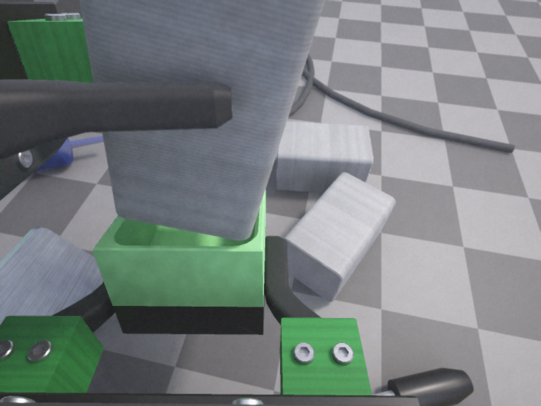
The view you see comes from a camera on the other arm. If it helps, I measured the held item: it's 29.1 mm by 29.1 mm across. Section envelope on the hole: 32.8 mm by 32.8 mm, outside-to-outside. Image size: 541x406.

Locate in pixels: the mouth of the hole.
[194, 204]

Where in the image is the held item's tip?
[197, 184]

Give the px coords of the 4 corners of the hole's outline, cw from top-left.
[152, 175], [258, 176], [253, 243], [105, 242]

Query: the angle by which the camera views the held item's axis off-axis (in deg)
45

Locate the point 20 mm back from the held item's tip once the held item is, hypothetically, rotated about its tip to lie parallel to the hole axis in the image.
[186, 100]

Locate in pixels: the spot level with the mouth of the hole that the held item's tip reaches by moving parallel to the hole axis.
[201, 212]

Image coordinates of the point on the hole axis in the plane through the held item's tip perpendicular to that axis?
[190, 177]

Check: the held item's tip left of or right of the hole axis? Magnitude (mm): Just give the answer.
1.4 mm right

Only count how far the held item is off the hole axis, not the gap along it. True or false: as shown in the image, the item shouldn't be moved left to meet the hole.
False

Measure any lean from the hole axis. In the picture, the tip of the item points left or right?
left

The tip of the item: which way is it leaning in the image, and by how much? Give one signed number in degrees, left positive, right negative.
9°

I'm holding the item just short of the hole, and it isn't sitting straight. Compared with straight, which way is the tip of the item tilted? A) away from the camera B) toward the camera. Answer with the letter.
A

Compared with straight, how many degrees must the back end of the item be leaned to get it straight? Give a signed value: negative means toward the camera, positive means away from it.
+18°

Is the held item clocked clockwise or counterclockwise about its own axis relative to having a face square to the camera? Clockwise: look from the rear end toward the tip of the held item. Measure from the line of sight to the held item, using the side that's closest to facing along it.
clockwise

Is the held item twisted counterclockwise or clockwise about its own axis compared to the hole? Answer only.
clockwise

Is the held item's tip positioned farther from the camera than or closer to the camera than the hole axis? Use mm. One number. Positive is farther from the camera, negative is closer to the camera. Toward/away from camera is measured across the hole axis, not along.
-4.3

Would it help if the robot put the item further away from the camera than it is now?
Yes

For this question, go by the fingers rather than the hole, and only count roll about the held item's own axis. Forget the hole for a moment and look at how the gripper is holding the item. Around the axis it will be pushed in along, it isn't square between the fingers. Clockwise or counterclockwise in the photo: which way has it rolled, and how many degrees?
clockwise, 6 degrees

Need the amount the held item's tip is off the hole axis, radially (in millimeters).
4.5
